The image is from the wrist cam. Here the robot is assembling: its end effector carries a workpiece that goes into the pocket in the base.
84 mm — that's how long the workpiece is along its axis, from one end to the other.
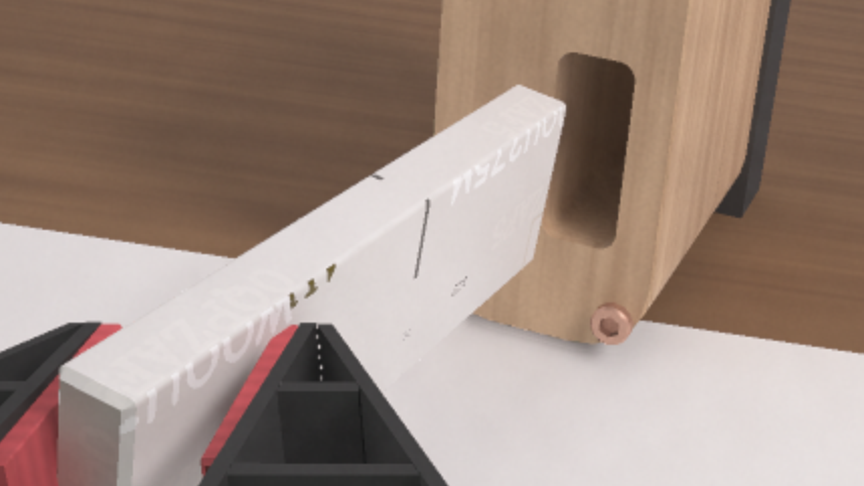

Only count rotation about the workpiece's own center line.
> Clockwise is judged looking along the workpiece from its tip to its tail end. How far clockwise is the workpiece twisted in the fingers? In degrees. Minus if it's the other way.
-14
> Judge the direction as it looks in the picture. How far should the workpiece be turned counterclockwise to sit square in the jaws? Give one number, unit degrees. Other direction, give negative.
14
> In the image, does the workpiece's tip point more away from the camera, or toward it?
Away
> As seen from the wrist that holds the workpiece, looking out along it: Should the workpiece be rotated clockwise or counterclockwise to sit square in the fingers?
Counterclockwise
